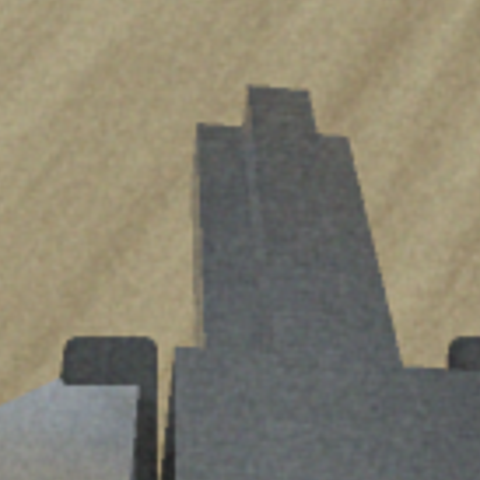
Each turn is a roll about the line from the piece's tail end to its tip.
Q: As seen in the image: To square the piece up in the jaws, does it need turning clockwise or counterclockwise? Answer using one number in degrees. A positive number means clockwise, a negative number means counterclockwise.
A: -6
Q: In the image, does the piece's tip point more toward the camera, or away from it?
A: Away
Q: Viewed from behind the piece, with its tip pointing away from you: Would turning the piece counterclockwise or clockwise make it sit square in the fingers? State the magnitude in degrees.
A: Counterclockwise, 6°
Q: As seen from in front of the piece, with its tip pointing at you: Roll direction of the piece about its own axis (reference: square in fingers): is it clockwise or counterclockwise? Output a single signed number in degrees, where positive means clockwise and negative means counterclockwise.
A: -6
